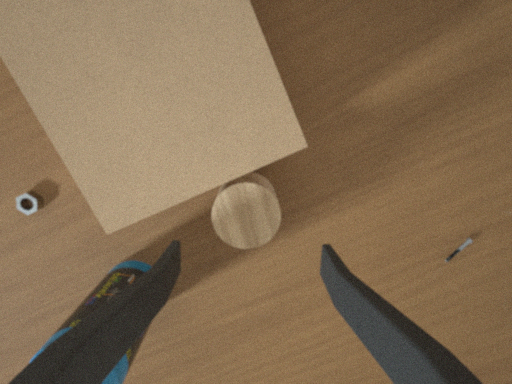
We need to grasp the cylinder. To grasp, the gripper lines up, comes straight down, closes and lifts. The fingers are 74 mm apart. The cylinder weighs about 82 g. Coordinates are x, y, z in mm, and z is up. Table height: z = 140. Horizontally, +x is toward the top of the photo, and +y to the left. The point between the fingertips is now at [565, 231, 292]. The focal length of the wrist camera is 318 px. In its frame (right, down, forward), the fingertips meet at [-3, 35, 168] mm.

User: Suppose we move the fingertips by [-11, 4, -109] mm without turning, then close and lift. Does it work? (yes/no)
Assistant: yes
